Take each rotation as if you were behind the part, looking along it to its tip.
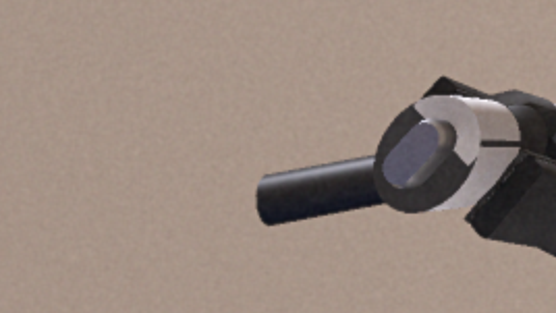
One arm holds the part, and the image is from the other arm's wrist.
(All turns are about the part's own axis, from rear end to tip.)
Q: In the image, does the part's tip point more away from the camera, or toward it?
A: toward
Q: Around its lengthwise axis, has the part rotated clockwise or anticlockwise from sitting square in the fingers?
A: anticlockwise
